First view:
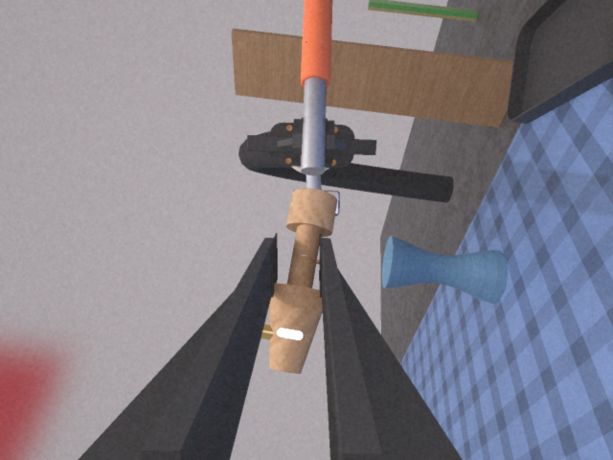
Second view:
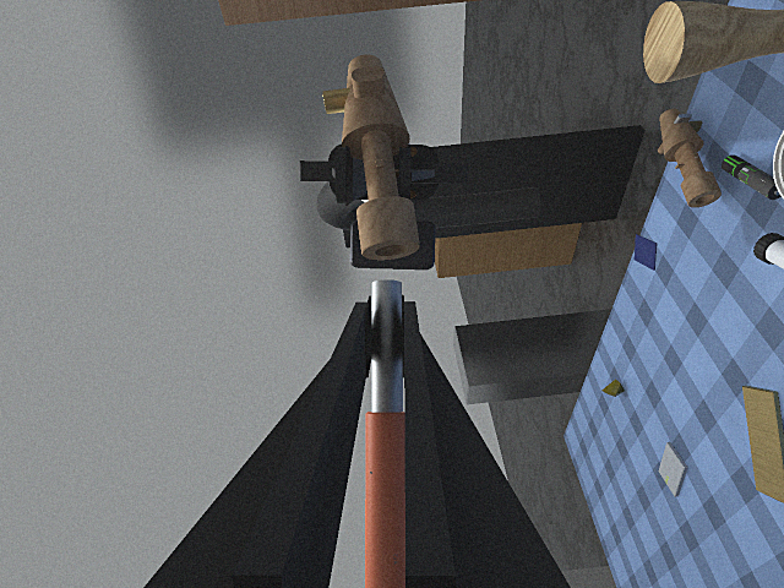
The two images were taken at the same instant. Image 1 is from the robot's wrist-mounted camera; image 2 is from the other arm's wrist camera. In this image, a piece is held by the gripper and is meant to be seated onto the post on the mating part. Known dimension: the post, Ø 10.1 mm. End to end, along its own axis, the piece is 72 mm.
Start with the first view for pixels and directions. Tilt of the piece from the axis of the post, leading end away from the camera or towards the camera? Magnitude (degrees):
Away, 2°
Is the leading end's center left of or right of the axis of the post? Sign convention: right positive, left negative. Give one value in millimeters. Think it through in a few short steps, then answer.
Leading end at (314, 196), post at (312, 171)
Gap along the axis ≈ 10.4 mm
Pushed straight on, it lands at (315, 174)
Its miss has a component of 3.2 px right
Scale that way ≈ 2.3 px/mm
Offset = 3.2 / 2.3 = 1.4 mm
Answer: 1.4
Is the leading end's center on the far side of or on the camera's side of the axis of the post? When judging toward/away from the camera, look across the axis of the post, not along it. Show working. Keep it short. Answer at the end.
Leading end at (314, 196), post at (312, 171)
Gap along the axis ≈ 10.4 mm
Pushed straight on, it lands at (315, 174)
Its miss has a component of 2.6 px away from the camera
Scale that way ≈ 0.84 px/mm
Offset = 2.6 / 0.84 = 3.1 mm
Answer: Far side
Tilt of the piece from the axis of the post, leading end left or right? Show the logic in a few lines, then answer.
Leading end at (314, 196)
50 mm back along its center line: (294, 313)
If it were straight, that would be at (311, 315)
The difference has a component of 16.1 px left
At about 2.48 px/mm, that's 16.1 / 2.48 = 6.5 mm
Its rear end leans asin(6.5 / 50) = 7° that way, so its leading end points right
Answer: Right
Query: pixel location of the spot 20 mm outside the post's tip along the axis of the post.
(310, 216)
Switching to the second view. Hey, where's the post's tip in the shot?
(387, 283)
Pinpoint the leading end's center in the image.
(391, 250)
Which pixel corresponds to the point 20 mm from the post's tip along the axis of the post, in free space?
(386, 226)
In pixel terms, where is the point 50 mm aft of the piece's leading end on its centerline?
(372, 119)
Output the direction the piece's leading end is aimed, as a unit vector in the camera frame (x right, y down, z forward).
[0.13, 0.96, -0.23]
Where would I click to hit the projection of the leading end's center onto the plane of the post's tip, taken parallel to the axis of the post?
(391, 281)
